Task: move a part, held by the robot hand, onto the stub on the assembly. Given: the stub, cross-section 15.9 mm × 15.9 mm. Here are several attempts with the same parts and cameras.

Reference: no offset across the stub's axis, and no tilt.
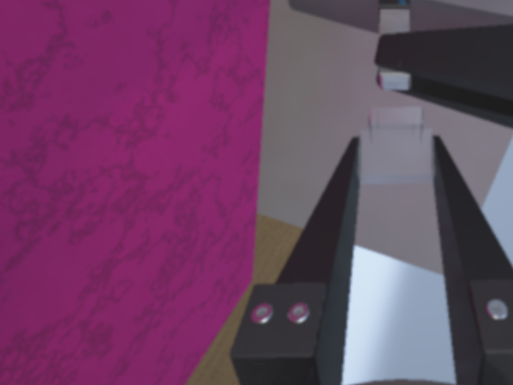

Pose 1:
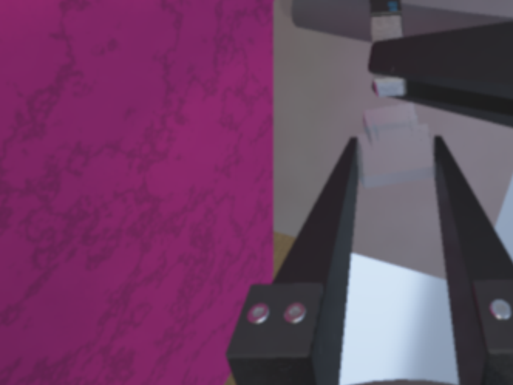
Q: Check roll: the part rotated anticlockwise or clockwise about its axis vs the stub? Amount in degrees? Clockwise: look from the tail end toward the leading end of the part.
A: 3° anticlockwise
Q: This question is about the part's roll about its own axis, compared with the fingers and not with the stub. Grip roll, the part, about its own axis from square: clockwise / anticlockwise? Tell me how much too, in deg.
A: 7° anticlockwise

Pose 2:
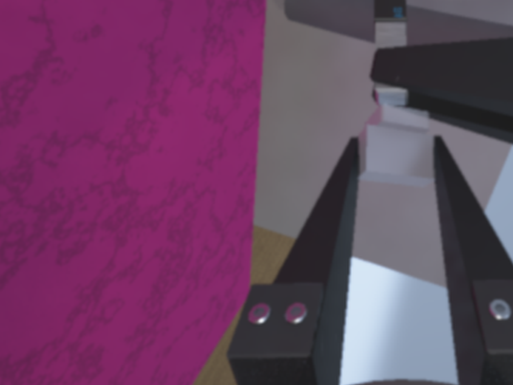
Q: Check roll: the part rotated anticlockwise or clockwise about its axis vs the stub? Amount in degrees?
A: 23° clockwise
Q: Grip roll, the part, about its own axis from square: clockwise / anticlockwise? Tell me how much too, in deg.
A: 23° clockwise
